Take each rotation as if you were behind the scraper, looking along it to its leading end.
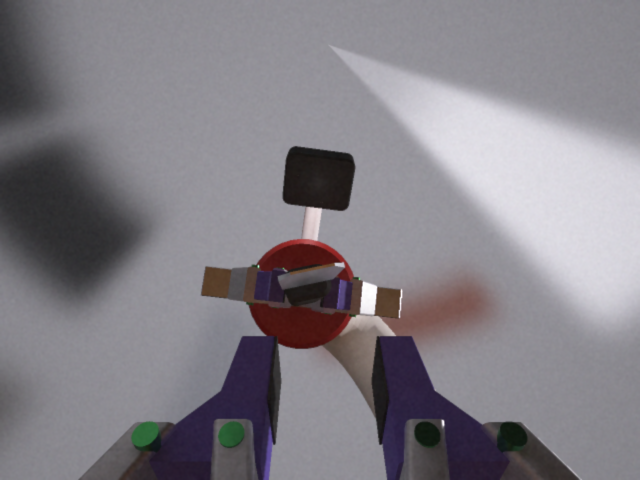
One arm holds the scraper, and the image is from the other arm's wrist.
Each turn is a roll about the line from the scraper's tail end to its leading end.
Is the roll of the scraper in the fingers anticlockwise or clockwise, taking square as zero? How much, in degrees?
Clockwise, 19°
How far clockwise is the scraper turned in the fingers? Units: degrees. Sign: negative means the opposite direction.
+19
